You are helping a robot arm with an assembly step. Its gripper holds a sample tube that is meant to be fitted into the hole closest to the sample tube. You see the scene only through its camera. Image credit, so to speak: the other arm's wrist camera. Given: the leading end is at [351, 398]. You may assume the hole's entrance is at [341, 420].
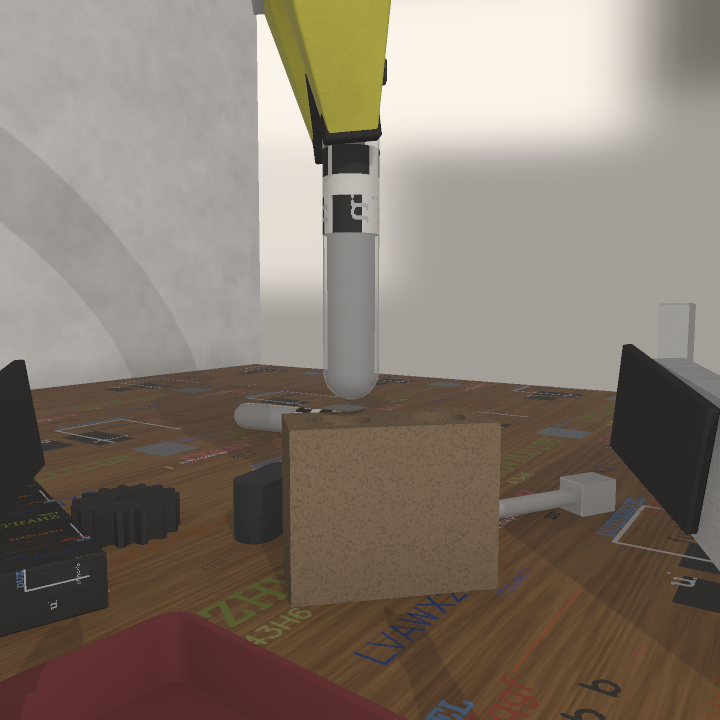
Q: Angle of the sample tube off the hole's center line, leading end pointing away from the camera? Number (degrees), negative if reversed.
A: 0
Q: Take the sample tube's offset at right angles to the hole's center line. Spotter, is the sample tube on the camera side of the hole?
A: No
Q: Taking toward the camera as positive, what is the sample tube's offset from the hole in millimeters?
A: -4.7 mm
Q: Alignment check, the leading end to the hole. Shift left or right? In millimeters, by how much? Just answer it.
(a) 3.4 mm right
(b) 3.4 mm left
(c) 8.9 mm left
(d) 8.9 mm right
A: b
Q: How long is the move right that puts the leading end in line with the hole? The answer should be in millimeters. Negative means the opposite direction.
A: -3.4
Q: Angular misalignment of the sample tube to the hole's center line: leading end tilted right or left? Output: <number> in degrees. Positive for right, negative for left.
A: 0
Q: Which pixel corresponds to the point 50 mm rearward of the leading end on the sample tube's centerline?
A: [351, 255]
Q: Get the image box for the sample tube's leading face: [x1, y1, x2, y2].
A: [345, 397, 356, 399]
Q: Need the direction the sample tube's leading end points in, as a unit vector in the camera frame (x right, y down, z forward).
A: [0.00, 1.00, 0.09]
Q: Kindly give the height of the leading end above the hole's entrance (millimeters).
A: 6.8 mm
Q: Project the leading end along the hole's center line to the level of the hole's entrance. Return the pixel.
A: [351, 417]
